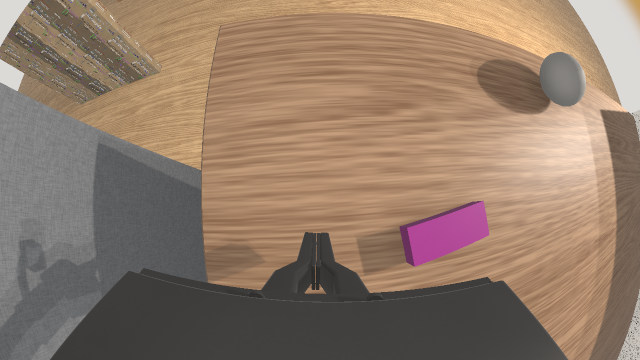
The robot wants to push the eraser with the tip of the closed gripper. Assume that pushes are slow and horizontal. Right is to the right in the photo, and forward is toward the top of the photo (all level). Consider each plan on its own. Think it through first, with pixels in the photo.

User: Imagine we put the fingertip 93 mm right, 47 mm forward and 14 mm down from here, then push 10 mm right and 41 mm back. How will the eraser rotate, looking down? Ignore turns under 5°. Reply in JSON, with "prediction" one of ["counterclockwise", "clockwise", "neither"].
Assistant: Center of mass: (447, 231)
Path: (457, 161) to (471, 222)
Looking along the push, its line passes 22 mm left of the center of mass.
Pushing on the left turns it clockwise.
Answer: {"prediction": "clockwise"}

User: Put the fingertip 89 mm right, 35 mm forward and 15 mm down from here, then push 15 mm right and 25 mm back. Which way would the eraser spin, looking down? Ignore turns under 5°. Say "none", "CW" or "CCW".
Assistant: Center of mass: (447, 231)
Path: (453, 178) to (471, 216)
Looking along the push, its line passes 23 mm left of the center of mass.
Pushing on the left turns it clockwise.
Answer: CW

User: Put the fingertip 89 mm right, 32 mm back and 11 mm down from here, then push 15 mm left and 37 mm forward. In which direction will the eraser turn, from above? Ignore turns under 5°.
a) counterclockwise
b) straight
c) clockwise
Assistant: Center of mass: (447, 231)
Path: (455, 282) to (438, 228)
Looking along the push, its line passes 6 mm left of the center of mass.
Pushing on the left turns it clockwise.
Answer: c

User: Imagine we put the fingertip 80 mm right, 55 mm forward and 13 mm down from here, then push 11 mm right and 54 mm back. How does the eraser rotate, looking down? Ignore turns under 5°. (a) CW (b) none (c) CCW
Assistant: Center of mass: (447, 231)
Path: (441, 147) to (459, 231)
Looking along the push, its line passes 9 mm left of the center of mass.
Pushing on the left turns it clockwise.
Answer: a

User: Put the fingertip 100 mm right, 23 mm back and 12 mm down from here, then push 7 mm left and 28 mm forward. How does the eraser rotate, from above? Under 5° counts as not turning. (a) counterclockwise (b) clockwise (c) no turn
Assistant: Center of mass: (447, 231)
Path: (469, 265) to (463, 223)
Looking along the push, its line passes 13 mm right of the center of mass.
Pushing on the right turns it counterclockwise.
Answer: a
